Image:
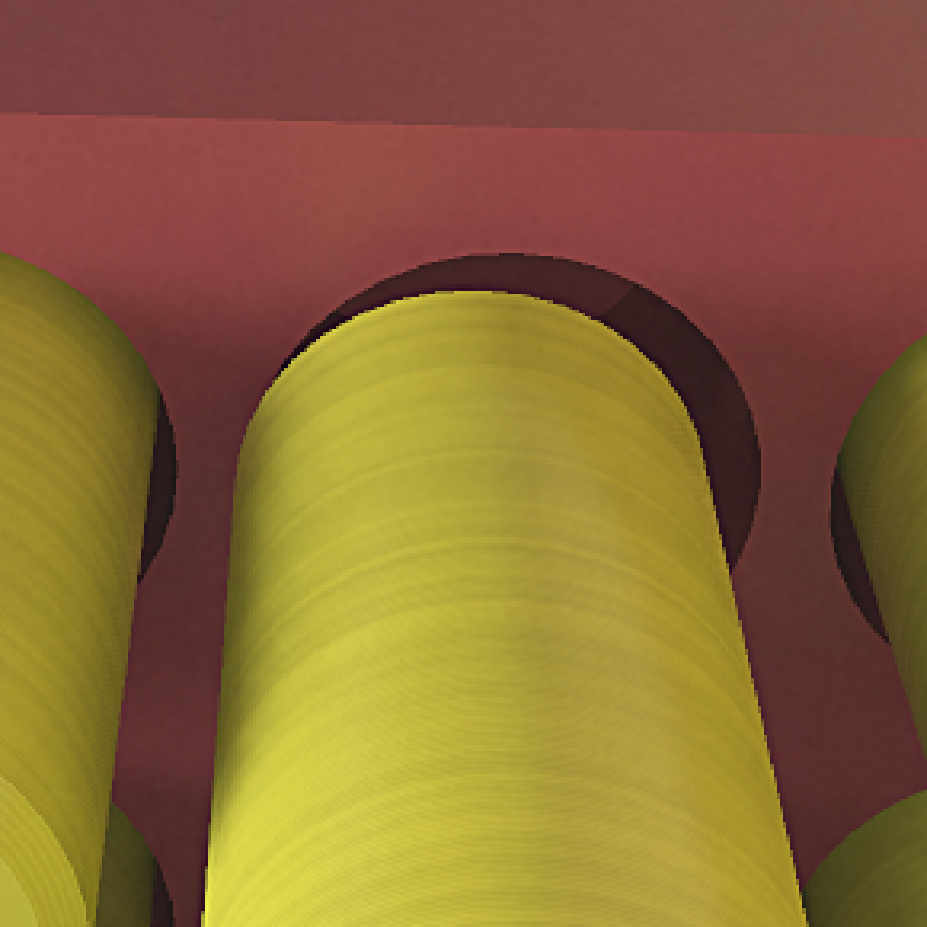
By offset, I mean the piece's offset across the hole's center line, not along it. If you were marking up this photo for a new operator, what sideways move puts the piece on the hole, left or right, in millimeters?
Right, 2.3 mm
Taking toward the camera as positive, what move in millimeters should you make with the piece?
-2.1 mm
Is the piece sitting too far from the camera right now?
No
